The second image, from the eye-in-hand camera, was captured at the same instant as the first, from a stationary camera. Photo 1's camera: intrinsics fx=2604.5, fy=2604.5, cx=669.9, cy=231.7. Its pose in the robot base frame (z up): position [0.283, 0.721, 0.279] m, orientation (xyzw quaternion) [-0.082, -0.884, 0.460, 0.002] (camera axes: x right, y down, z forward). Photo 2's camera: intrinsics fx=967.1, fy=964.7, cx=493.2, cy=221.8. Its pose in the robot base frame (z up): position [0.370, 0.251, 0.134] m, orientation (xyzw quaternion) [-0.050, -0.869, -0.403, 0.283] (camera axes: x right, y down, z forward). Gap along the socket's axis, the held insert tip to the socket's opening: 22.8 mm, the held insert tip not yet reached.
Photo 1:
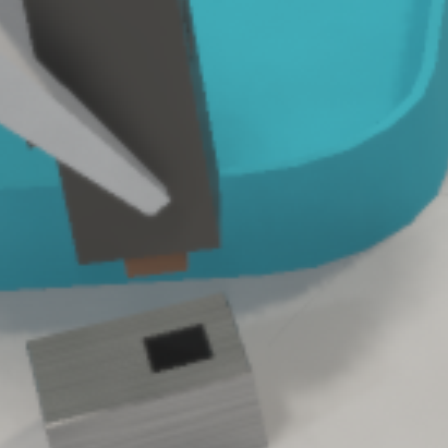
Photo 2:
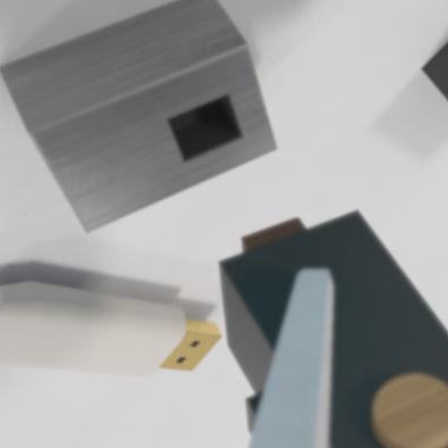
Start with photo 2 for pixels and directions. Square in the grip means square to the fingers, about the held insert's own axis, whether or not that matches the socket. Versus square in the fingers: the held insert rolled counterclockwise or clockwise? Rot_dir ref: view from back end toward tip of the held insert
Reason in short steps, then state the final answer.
Across its tip, its midline runs from x=242, y=256 to x=296, y=236
Square in the fingers, that would run from x=243, y=259 to x=296, y=232
So it's rolled about 10° clockwise
So: Clockwise
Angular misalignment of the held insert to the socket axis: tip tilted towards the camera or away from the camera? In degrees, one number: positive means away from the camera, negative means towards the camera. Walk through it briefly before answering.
If it were straight, the held insert would be seen about 53° from end-on
It's seen about 53° from end-on
Its back end leans 53 - 53 = 0°
So: 0
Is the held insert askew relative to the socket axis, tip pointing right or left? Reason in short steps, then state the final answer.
Tip at x=270, y=246
30 mm back along its center line: x=363, y=388
If it were straight, that would be at x=358, y=391
The difference has a component of 6.1 px right
At about 7.24 px/mm, that's 6.1 / 7.24 = 0.8 mm
Its back end leans asin(0.8 / 30) = 2° that way, so its tip points left
So: Left
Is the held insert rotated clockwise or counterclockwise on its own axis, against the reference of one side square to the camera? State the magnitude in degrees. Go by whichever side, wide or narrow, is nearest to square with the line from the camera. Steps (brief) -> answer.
Across its tip, its midline runs from x=242, y=256 to x=296, y=236
Square to the camera, that would run from x=244, y=261 to x=295, y=230
So it's rolled about 19° clockwise
So: Clockwise, 19 degrees
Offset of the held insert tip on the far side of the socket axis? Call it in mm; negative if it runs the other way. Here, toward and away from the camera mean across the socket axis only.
6.0
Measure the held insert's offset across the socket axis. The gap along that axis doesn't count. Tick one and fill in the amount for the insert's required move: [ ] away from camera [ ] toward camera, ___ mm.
Toward camera, 6.0 mm
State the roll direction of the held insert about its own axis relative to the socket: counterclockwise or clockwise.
Clockwise
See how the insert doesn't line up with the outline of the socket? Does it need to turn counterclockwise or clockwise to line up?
counterclockwise
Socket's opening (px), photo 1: x=178, y=348
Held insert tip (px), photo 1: x=158, y=258
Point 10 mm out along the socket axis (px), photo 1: x=167, y=300
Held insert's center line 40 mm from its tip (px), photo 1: x=117, y=44
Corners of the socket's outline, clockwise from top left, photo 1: x=143, y=338, x=201, y=324, x=212, y=357, x=153, y=372
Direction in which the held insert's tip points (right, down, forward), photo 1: [0.04, 0.82, 0.57]
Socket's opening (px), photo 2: x=206, y=128
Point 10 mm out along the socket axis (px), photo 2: x=230, y=168
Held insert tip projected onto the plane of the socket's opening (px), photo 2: x=214, y=153
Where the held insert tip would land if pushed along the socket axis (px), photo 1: x=183, y=368
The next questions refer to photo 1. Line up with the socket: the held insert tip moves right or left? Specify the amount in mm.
Left, 0.1 mm
